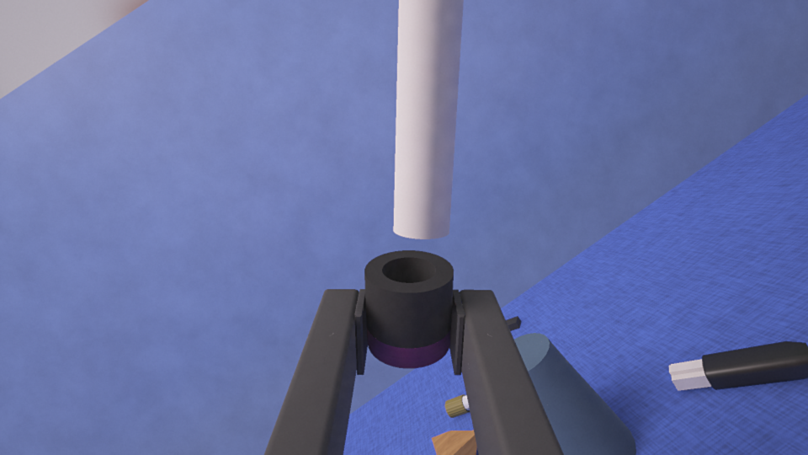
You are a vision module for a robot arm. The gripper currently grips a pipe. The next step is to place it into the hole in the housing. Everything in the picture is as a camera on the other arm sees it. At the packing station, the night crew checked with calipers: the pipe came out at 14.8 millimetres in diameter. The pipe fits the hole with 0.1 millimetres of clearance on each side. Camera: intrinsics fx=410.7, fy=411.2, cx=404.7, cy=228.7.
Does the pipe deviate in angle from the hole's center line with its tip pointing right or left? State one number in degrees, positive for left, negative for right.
1.6
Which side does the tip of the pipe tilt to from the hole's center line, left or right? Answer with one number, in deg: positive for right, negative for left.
-1.6
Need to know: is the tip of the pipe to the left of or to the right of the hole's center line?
right
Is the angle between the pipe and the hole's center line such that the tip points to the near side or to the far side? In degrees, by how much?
6.9° to the near side
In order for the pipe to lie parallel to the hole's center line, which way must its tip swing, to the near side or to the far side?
far side
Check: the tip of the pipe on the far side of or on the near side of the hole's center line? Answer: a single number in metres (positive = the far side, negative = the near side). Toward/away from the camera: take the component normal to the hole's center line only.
-0.0009
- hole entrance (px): (409, 269)
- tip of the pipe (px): (421, 230)
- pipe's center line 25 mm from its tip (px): (425, 134)
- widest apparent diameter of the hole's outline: 54 px
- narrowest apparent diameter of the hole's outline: 25 px
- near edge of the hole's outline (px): (408, 283)
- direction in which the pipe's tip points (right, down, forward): [-0.03, 0.96, 0.27]
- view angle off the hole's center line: 61.8°
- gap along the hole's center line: 0.0120 m
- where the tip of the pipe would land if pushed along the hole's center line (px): (420, 271)
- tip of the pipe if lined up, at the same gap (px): (409, 229)
